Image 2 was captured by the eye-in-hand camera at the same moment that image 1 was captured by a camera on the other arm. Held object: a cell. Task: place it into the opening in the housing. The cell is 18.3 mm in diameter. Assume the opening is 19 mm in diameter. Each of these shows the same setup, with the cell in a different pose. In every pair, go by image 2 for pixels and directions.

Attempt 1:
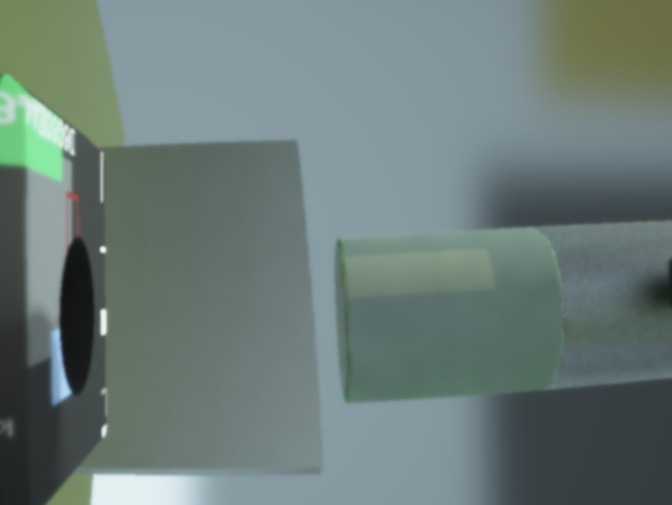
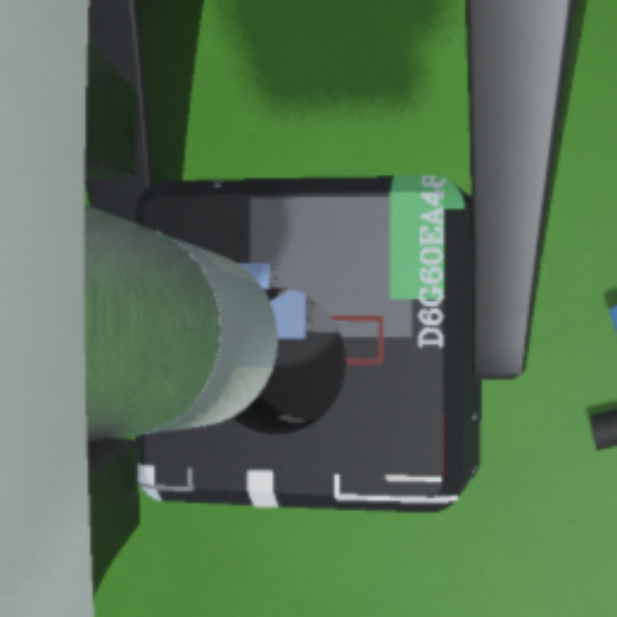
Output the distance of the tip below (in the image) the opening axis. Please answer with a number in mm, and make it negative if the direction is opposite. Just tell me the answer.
-3.9

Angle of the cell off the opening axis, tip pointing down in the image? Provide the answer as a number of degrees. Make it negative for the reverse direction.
3.3

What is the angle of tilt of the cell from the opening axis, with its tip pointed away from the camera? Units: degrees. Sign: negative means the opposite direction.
3.9

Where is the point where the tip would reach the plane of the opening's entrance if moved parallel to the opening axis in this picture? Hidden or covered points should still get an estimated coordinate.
[273, 330]

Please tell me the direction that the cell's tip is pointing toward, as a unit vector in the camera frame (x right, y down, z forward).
[0.11, 0.04, 0.99]

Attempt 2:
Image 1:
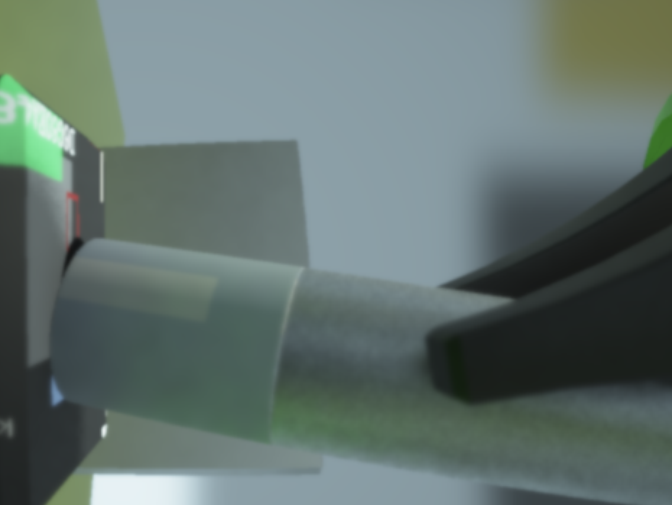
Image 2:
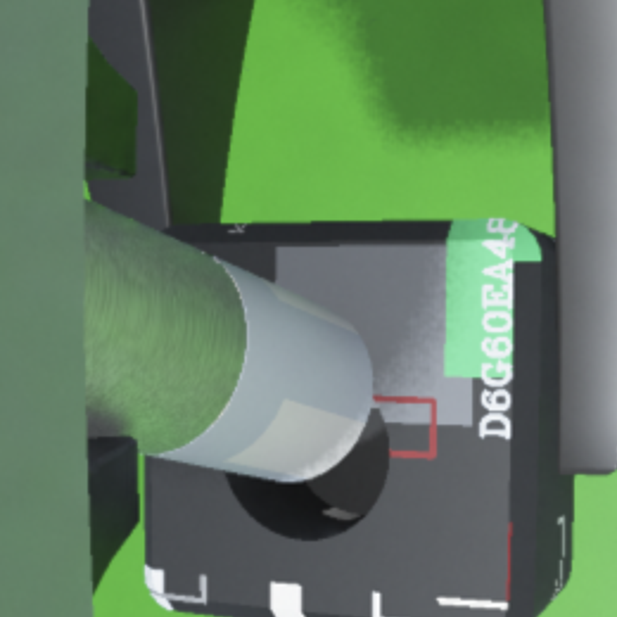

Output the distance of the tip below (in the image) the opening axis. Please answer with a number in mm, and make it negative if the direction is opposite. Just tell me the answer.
-6.0

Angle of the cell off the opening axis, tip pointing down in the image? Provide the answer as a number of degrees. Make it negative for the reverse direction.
13.3

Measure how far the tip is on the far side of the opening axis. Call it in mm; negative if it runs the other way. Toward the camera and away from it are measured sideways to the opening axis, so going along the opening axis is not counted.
-1.2

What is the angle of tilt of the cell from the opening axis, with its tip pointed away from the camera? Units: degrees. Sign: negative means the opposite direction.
-5.8

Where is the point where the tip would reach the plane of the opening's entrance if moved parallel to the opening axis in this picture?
[303, 391]

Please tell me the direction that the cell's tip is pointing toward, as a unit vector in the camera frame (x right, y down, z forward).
[0.43, 0.20, 0.88]
